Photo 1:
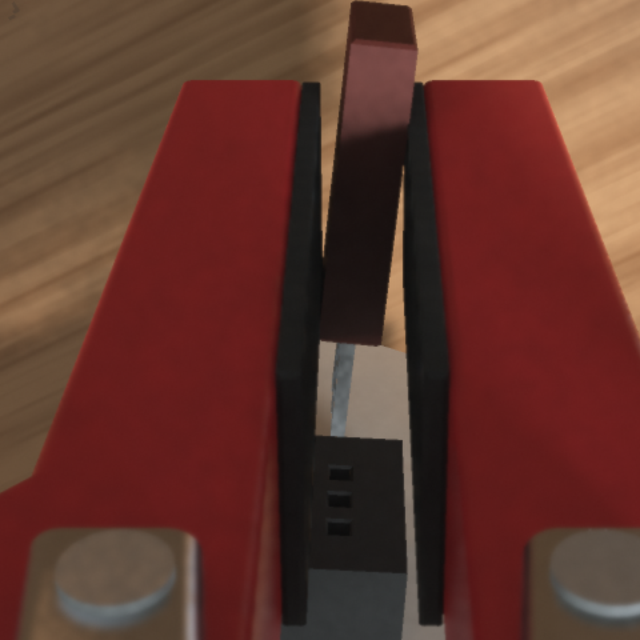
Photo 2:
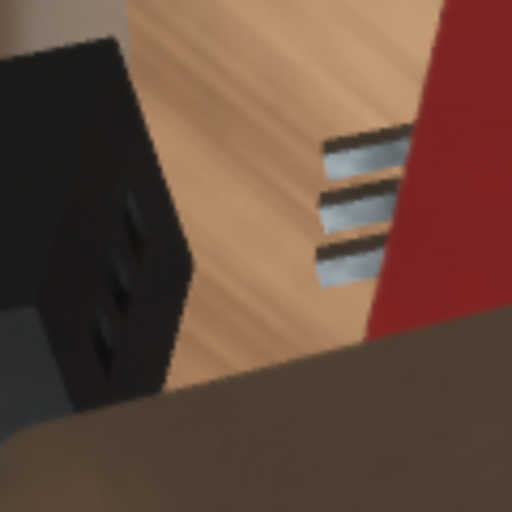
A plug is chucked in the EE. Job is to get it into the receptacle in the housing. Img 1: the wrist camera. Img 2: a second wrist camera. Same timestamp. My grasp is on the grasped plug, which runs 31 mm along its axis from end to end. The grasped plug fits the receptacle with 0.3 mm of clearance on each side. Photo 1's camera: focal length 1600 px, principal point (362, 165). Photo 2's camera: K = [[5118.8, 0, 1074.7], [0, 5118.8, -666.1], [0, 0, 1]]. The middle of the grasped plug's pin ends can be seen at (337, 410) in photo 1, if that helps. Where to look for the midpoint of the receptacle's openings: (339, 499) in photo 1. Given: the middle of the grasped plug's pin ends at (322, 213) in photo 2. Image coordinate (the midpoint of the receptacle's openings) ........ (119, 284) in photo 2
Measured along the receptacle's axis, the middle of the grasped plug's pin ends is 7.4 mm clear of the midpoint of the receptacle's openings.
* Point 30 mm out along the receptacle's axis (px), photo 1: (364, 145)
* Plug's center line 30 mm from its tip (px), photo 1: (382, 30)
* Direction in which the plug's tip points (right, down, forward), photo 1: [-0.11, 0.94, 0.33]
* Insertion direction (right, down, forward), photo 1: [-0.06, 0.91, 0.41]
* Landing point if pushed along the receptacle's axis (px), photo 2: (119, 253)
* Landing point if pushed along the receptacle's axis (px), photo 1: (332, 490)
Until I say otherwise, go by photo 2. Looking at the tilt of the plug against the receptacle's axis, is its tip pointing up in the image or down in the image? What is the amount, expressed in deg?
0°
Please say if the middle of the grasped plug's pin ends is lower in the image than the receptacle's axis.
No
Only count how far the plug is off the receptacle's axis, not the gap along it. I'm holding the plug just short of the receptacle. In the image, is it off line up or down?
up
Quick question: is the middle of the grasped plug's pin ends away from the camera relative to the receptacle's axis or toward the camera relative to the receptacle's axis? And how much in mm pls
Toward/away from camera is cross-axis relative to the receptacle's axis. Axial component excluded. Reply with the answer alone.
Away, 0.6 mm
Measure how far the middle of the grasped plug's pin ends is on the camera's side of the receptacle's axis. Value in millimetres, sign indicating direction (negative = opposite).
-0.6
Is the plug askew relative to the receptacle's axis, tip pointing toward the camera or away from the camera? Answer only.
Toward
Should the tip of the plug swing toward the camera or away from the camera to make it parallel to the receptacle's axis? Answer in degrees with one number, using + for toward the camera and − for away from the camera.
-6
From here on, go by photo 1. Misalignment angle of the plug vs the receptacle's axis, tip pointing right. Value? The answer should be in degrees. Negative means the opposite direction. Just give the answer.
-3
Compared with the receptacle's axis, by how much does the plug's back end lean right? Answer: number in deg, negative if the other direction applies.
3
